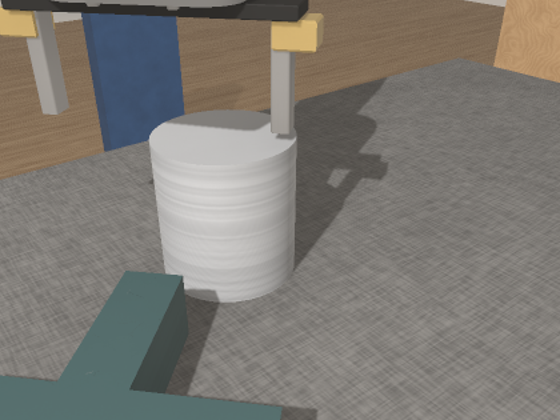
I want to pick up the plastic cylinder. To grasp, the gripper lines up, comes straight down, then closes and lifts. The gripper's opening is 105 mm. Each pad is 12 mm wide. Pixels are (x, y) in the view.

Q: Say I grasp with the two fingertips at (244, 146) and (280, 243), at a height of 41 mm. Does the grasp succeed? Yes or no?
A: Yes
